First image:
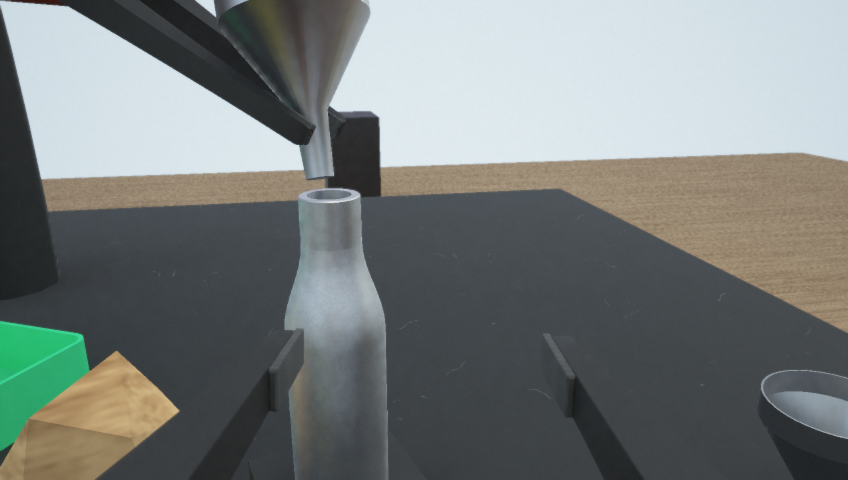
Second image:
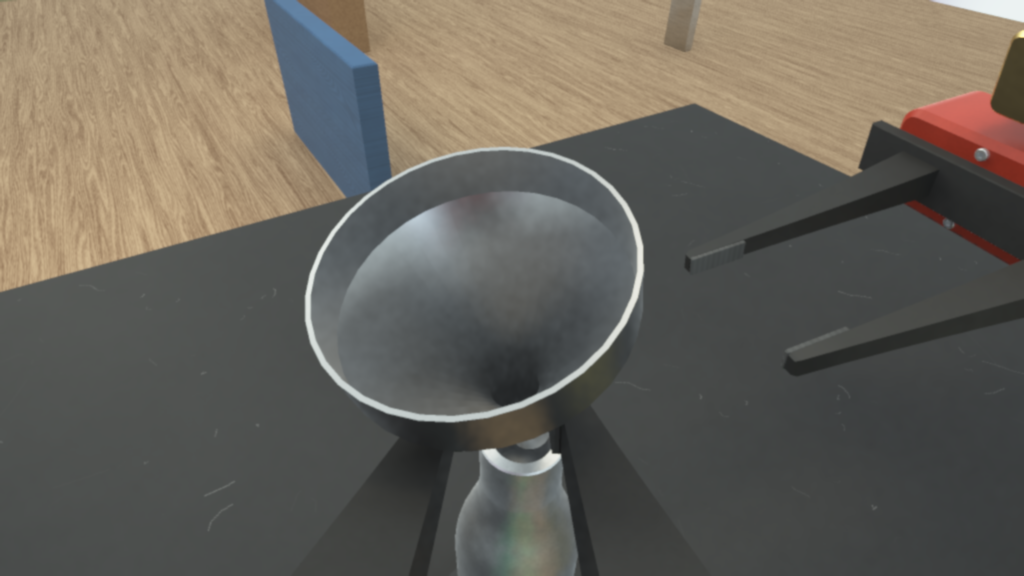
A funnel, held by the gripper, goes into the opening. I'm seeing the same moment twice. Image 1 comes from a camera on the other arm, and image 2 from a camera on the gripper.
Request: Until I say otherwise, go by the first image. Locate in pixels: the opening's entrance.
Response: (329, 194)

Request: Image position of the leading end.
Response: (320, 178)

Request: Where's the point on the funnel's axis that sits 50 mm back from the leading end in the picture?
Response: (297, 32)

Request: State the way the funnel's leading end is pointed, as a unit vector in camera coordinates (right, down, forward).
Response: [0.15, 0.99, 0.04]

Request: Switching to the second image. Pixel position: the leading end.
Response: (530, 429)

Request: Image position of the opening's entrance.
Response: (522, 436)

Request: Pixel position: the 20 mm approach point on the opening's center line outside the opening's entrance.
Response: (525, 382)

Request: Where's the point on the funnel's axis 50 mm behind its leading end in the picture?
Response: (487, 312)

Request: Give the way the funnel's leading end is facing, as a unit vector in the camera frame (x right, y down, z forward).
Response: [0.17, 0.59, 0.79]

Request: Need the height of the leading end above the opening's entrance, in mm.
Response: 6.0 mm

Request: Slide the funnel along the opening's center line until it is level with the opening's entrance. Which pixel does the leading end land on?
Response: (529, 444)

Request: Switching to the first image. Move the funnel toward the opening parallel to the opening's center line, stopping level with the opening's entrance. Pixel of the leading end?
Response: (321, 195)

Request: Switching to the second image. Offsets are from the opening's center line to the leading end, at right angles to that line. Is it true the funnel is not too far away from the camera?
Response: Yes

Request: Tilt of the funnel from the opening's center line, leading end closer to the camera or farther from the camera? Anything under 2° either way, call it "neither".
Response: Farther

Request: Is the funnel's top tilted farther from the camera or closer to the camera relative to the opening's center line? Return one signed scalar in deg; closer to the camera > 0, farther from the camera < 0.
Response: 14

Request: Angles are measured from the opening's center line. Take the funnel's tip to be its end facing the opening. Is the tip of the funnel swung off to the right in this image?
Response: Yes.

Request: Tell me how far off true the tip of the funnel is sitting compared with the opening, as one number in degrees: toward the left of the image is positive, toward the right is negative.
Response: -10°

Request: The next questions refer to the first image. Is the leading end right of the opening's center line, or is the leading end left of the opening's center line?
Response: Left
